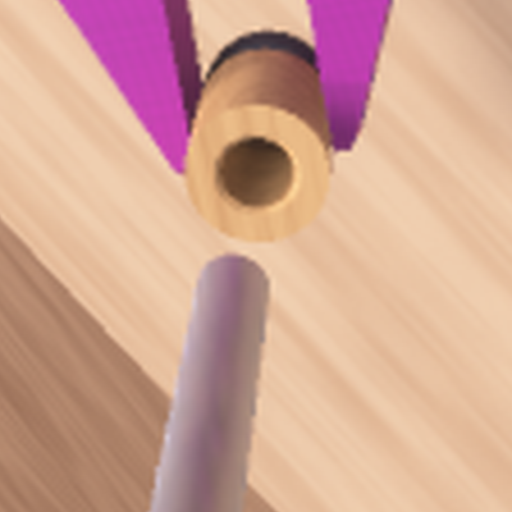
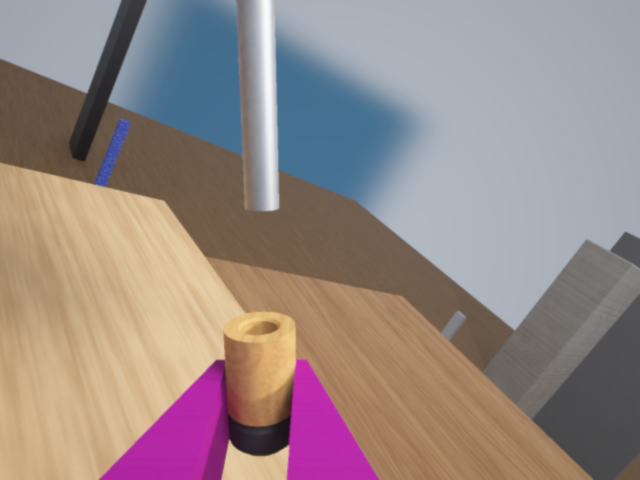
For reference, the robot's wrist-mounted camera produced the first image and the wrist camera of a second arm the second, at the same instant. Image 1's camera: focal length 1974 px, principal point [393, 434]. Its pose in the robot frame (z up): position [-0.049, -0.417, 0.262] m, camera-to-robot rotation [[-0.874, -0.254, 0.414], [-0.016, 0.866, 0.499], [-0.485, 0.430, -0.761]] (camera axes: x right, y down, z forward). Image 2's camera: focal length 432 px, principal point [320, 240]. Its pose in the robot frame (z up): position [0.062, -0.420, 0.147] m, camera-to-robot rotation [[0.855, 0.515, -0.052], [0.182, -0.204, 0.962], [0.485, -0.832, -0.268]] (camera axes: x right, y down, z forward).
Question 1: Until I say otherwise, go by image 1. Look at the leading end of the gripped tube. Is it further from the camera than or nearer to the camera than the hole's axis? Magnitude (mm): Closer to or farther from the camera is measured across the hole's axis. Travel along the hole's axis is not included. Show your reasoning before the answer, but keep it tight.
Image 1: leading end at [233, 288], hole at [257, 175]
Image 2: leading end at [262, 208], hole at [259, 325]
Let g be the gap along the axis, d the offset away from image 1's camera, and s the offset to the right in image 1
s ≈ -0.6 mm
In image 1 it looks 10.7 mm out along the axis: 0.36 g + 0.93 d = 10.7
In image 2 it looks 23.4 mm out along the axis: 0.91 g + 0.37 d + 0.2 s = 23.4
Solving: g = 25.1 mm, d = 1.8 mm
=> Further, 1.8 mm
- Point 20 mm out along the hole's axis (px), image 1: [245, 250]
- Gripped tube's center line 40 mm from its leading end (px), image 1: [198, 504]
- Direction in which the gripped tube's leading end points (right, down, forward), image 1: [0.00, -0.47, 0.88]
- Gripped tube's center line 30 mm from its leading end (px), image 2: [256, 49]
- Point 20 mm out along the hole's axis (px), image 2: [256, 234]
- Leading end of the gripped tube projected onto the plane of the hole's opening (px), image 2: [265, 322]
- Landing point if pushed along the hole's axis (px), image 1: [249, 189]
